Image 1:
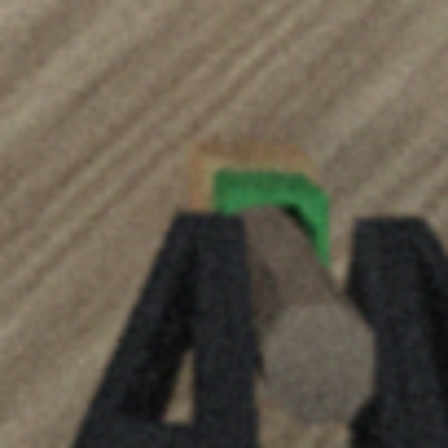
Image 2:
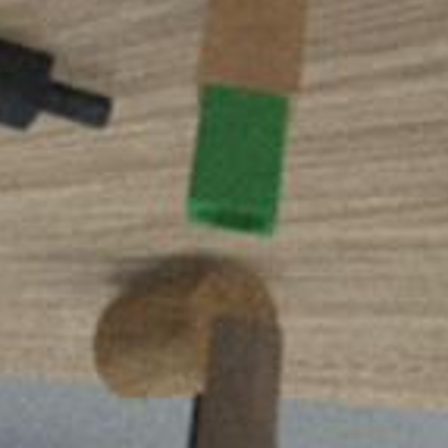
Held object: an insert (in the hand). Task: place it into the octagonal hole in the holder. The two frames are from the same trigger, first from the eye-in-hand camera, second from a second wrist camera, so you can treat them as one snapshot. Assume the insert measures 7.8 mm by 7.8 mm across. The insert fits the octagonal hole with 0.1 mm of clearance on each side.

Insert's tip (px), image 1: (260, 250)
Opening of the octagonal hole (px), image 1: (278, 246)
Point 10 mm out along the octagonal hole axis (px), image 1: (296, 269)
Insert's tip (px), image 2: (248, 325)
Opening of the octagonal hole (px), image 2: (230, 220)
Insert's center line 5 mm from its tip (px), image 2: (242, 381)
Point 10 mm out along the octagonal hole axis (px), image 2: (218, 321)
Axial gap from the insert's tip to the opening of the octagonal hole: 0.0095 m
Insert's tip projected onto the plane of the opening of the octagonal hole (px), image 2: (258, 228)
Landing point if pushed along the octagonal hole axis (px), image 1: (246, 229)
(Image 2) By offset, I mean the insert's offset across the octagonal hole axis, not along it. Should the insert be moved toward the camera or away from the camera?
toward the camera
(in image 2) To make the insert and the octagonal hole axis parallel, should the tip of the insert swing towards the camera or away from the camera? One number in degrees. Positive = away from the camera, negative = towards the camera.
-2
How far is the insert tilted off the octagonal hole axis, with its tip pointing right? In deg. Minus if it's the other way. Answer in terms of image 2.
-1
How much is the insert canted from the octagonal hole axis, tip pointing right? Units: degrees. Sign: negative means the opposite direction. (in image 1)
1
